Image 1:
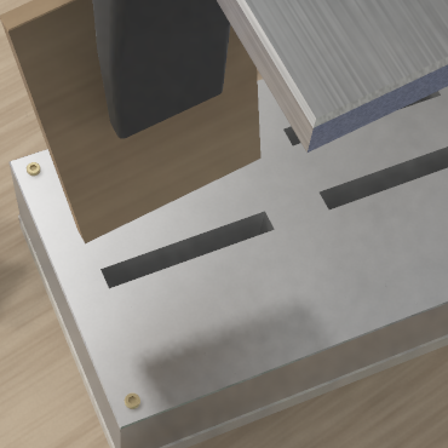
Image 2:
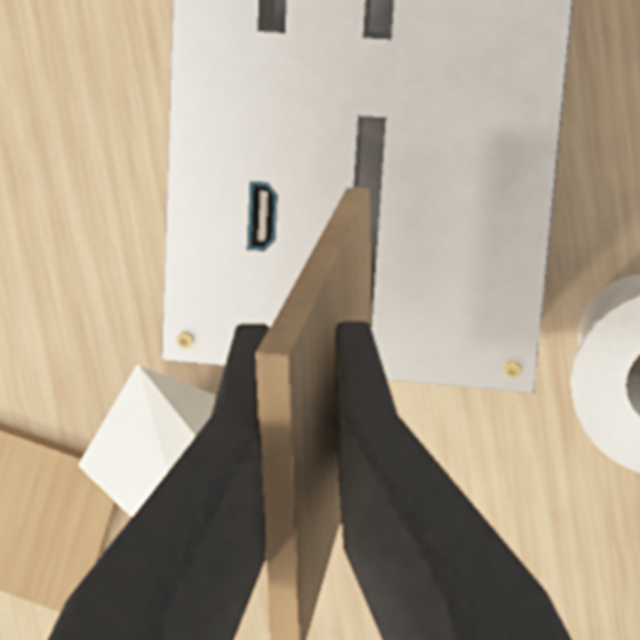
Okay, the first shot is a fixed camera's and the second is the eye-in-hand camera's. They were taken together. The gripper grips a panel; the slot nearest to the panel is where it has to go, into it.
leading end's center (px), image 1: (169, 194)
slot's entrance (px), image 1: (188, 249)
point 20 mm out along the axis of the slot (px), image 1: (192, 210)
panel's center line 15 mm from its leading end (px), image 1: (162, 156)
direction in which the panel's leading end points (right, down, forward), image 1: [0.13, 0.46, 0.88]
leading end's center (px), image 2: (360, 302)
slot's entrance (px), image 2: (364, 224)
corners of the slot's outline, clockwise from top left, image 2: (357, 115), (386, 117), (372, 330), (344, 328)
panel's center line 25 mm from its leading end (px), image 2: (337, 361)
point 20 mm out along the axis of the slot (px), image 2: (359, 247)
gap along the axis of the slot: 33.8 mm
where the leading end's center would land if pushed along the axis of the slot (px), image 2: (369, 257)
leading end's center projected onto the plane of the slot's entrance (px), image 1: (165, 262)

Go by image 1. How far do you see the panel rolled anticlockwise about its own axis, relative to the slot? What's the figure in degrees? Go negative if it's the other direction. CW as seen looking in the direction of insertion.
3.9

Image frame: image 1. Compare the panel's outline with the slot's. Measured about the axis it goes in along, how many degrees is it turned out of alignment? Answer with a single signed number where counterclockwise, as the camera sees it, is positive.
+3.9 degrees

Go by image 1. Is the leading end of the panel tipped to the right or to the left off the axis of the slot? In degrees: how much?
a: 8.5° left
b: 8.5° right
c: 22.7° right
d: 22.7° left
b

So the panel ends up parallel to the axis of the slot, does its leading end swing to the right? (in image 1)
no

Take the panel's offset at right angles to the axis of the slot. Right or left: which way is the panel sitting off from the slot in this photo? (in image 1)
left

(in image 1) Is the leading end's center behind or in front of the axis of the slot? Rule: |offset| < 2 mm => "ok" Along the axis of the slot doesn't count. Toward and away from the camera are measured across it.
in front

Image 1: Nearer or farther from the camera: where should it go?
farther
